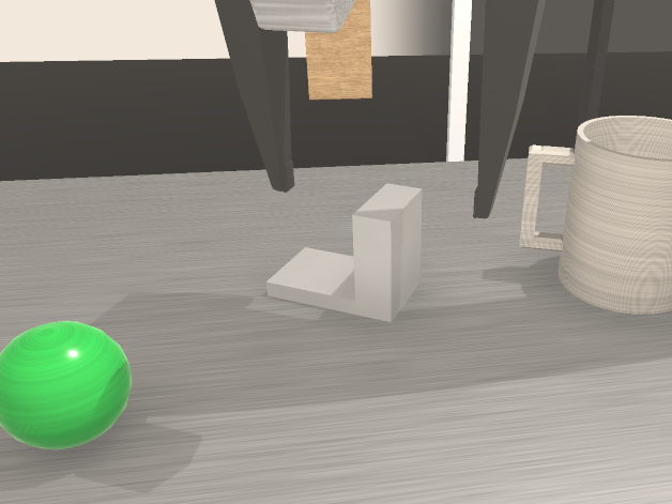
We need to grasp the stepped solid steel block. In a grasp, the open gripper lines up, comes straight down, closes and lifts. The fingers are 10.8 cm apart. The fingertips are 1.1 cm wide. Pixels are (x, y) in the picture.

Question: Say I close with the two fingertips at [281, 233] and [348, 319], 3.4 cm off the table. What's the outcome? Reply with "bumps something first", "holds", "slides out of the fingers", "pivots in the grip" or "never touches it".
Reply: never touches it
